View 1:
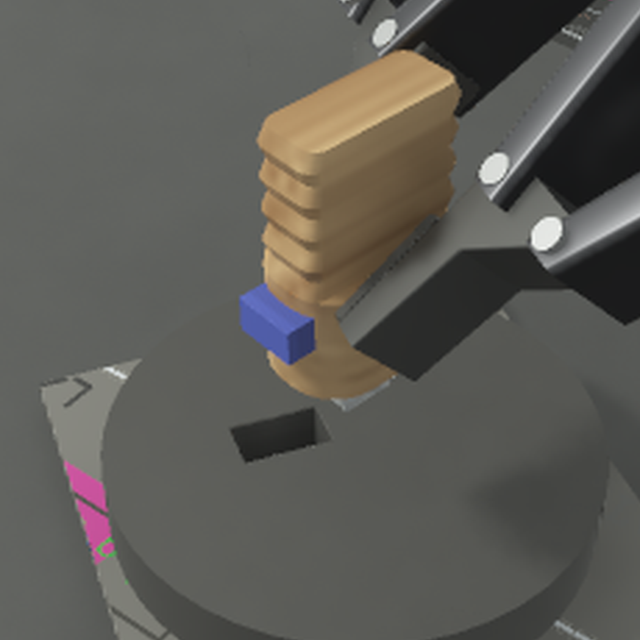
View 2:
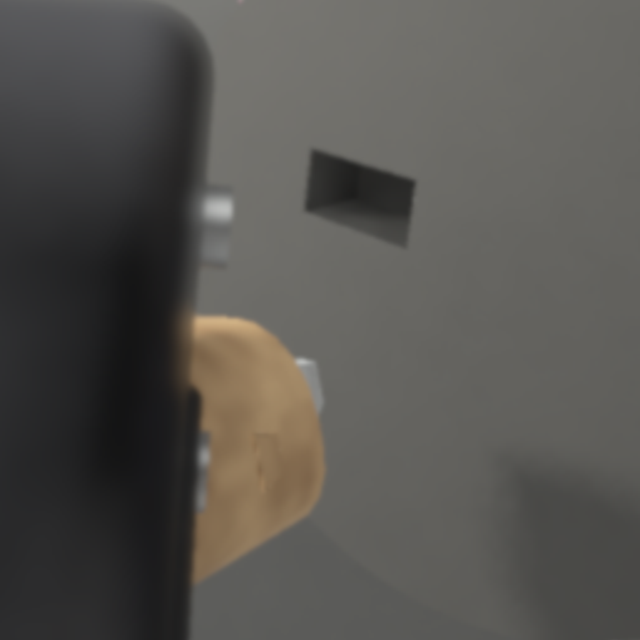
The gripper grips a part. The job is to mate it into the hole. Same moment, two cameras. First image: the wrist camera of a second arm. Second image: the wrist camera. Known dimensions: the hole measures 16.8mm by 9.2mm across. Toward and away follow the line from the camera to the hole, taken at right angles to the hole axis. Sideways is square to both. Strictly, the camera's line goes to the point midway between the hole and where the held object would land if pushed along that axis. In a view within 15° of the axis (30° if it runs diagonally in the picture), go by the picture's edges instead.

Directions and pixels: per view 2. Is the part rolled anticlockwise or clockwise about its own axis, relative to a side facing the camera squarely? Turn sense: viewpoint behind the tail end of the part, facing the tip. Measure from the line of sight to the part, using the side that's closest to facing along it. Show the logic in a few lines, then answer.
Across its tip, its midline runs from [283, 359] to [291, 399]
Square to the camera, that would run from [279, 360] to [296, 399]
So it's rolled about 20° clockwise
So: Clockwise

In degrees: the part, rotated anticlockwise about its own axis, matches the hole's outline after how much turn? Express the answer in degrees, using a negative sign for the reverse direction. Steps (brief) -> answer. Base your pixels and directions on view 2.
Across its tip, its midline runs from [283, 359] to [291, 399]
Matched to the hole, that would run from [289, 360] to [285, 397]
So it's rolled about 21° anticlockwise
So: -21

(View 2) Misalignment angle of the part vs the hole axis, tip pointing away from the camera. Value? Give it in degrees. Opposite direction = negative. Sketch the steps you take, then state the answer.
Tip at [287, 379]
10 mm back along its center line: [223, 408]
If it were straight, that would be at [225, 408]
The difference has a component of 1.4 px further from the camera
At about 6.17 px/mm, that's 1.4 / 6.17 = 0.2 mm
Its tail end leans asin(0.2 / 10) = 1° that way, so its tip points nearer to the camera
So: -1

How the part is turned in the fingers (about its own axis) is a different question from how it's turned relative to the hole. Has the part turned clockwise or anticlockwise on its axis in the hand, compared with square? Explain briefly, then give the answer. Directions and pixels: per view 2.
Across its tip, its midline runs from [283, 359] to [291, 399]
Square in the fingers, that would run from [289, 360] to [285, 397]
So it's rolled about 21° anticlockwise
So: Anticlockwise

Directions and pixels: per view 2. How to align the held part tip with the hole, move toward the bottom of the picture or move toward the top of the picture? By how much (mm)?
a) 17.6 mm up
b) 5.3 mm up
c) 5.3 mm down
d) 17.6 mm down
a

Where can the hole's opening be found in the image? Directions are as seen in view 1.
[280, 433]

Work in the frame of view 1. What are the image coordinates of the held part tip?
[358, 390]

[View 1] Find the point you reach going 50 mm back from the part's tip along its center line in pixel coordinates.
[360, 140]

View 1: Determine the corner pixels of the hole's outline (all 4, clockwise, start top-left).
[229, 428], [315, 406], [332, 439], [245, 462]

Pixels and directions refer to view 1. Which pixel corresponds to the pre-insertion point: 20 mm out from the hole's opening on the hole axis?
[278, 353]

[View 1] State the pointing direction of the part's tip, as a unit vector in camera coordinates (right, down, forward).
[0.05, 0.72, 0.69]

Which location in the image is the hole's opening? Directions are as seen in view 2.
[356, 197]

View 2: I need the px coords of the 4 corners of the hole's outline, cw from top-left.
[311, 149], [415, 181], [405, 250], [304, 212]

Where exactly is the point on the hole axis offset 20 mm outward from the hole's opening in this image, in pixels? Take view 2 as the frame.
[253, 225]

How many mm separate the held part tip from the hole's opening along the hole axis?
21.8 mm

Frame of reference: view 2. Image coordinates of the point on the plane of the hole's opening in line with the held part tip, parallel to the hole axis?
[397, 328]

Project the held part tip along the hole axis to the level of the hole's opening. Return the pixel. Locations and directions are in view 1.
[356, 479]

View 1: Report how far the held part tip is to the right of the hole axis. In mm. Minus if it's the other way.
13.6
